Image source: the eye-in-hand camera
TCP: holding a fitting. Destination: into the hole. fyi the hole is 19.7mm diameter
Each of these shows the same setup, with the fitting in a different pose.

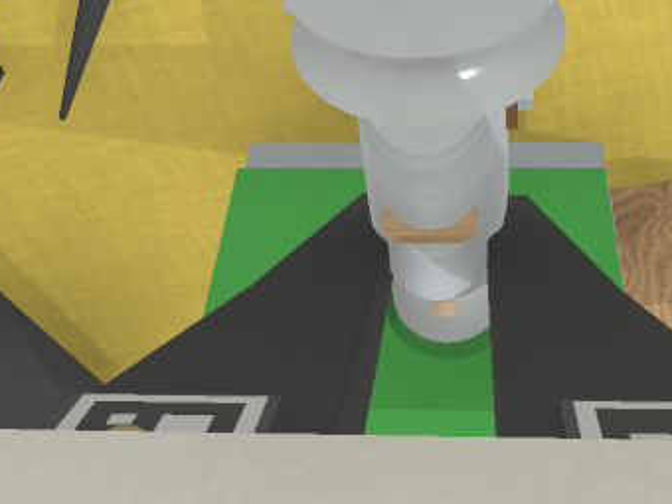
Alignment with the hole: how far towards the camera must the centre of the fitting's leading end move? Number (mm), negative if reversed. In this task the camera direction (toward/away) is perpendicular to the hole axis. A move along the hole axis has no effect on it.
0.0

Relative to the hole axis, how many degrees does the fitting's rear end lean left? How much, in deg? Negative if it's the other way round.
+2

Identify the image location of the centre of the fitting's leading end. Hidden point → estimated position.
[448, 297]

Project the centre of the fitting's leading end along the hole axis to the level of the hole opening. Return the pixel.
[448, 306]

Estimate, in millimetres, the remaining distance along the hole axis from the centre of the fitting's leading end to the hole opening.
2.1 mm

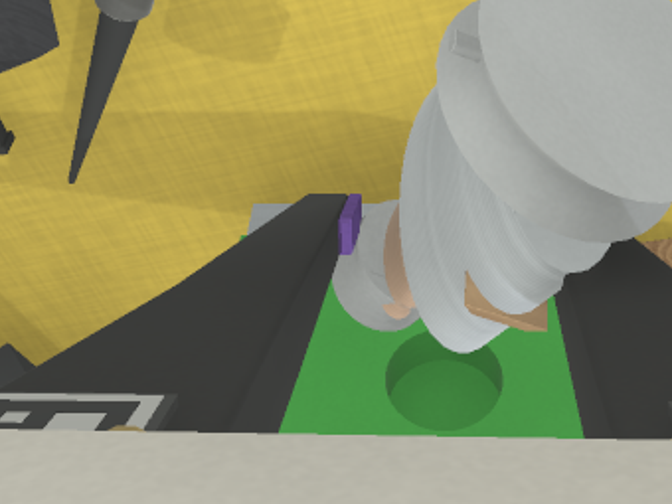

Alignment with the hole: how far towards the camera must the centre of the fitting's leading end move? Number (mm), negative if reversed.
+4.7

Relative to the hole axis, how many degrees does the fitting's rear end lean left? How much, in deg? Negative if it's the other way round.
-27

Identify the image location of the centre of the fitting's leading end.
[378, 280]

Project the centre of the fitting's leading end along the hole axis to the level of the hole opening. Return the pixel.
[384, 357]

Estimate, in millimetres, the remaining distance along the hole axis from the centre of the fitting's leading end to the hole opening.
19.3 mm

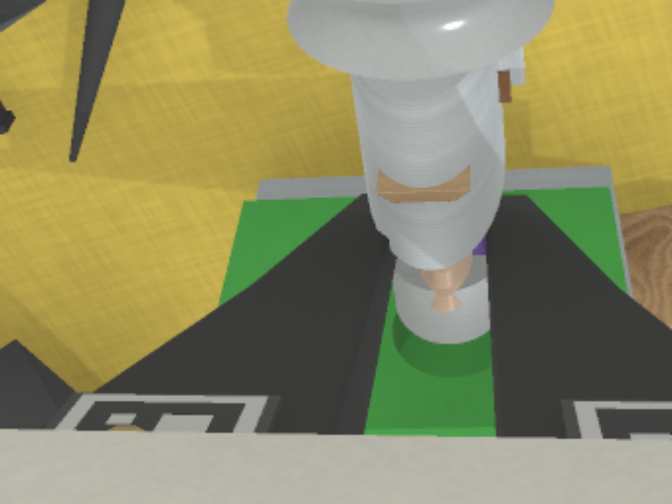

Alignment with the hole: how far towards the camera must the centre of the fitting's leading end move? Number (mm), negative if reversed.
+0.4

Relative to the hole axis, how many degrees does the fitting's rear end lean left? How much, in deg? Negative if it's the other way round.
0

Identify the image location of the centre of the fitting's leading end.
[450, 302]

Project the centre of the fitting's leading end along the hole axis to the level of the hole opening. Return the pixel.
[453, 324]

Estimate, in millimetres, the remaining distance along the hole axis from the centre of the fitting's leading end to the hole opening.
5.0 mm

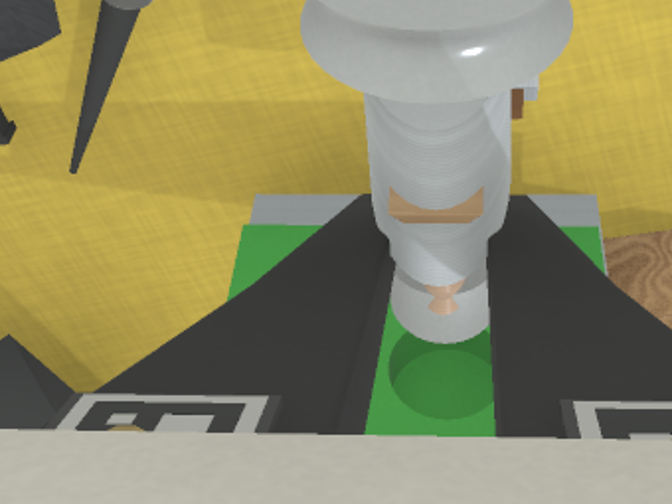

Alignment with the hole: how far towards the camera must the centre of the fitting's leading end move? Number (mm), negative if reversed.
0.0

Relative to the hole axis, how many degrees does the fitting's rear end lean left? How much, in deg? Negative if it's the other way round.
0

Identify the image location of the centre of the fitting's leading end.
[445, 300]

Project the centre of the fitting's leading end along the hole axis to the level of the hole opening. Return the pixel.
[447, 366]

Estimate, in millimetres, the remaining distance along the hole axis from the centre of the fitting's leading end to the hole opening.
16.5 mm

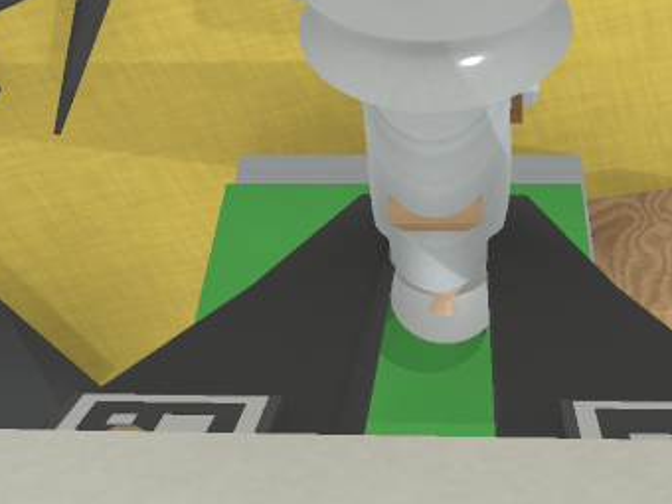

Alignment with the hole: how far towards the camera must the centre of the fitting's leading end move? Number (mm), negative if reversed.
-3.9

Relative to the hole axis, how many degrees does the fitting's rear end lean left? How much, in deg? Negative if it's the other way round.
0

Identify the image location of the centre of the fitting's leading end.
[445, 299]

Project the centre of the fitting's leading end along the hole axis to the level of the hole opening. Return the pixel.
[446, 340]

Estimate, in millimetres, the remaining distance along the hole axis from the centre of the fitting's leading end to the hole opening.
10.3 mm

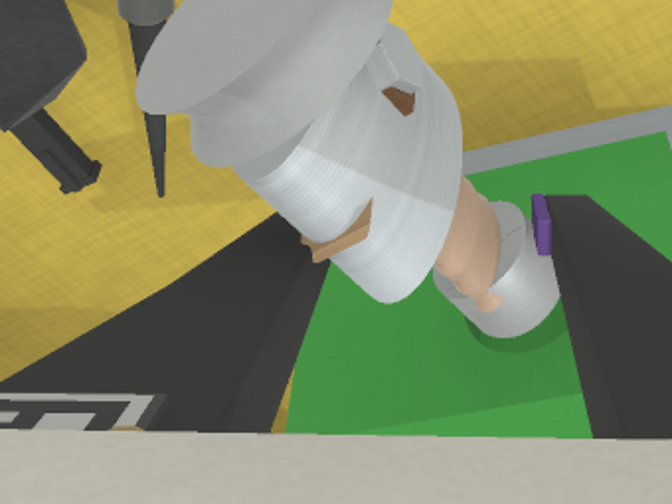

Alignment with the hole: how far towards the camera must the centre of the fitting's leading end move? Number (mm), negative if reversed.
-3.3

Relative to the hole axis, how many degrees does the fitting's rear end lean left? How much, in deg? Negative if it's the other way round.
+17

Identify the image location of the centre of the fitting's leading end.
[520, 290]

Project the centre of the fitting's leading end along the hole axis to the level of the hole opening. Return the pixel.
[530, 314]

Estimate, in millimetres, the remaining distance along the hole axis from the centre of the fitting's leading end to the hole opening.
6.0 mm

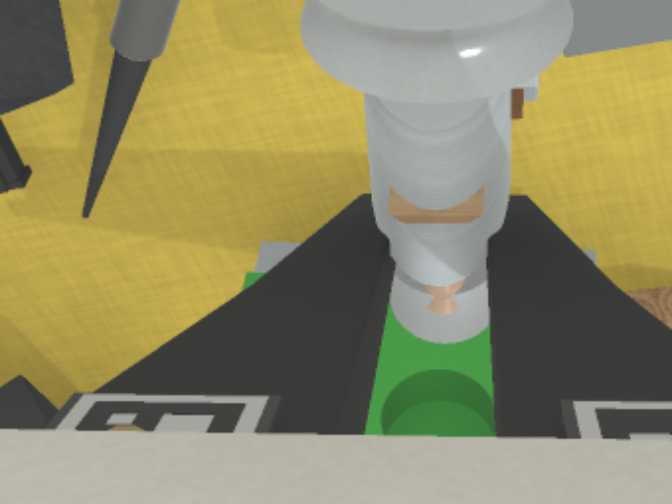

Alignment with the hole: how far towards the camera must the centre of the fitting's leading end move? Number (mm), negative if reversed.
+0.8

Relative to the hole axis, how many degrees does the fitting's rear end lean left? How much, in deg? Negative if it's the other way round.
0

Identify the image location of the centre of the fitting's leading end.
[445, 300]

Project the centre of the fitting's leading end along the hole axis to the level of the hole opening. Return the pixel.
[449, 413]

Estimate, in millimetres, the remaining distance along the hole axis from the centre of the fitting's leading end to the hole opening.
27.5 mm

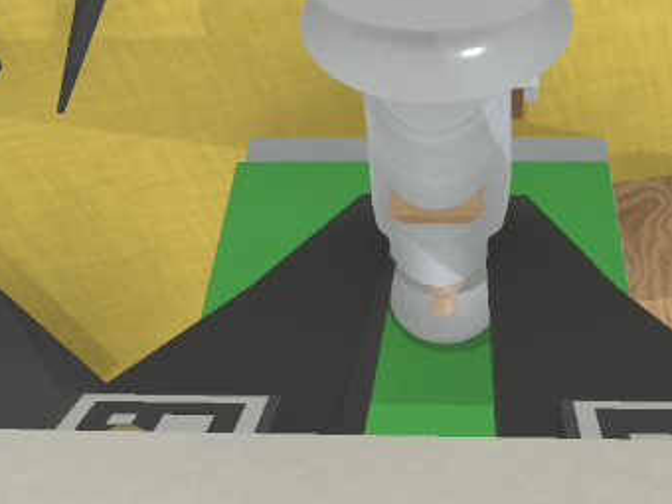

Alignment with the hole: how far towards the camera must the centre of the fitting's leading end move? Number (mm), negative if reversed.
0.0

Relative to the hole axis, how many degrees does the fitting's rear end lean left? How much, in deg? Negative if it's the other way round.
0

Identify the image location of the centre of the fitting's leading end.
[445, 300]

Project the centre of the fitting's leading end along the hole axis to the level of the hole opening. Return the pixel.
[445, 300]

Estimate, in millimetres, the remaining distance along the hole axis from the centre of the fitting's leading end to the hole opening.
0.2 mm
